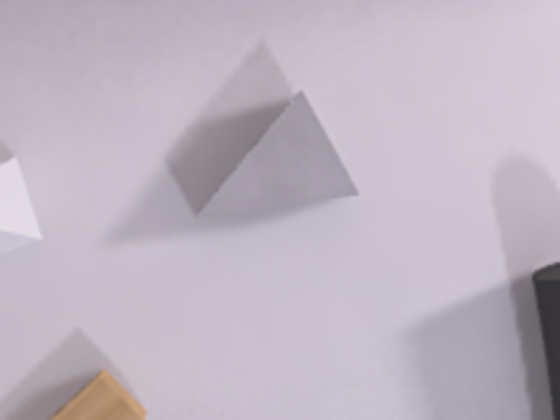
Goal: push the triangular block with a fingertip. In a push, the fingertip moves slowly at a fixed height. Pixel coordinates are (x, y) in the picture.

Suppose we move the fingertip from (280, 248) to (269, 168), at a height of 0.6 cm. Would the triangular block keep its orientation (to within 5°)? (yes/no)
no
